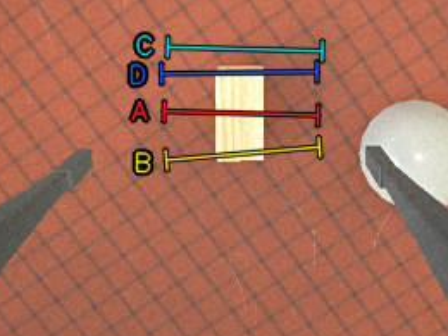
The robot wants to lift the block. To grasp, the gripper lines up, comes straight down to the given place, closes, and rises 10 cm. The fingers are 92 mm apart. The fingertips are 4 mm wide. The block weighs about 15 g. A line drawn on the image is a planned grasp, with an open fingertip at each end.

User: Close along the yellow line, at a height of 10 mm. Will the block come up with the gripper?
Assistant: Yes.
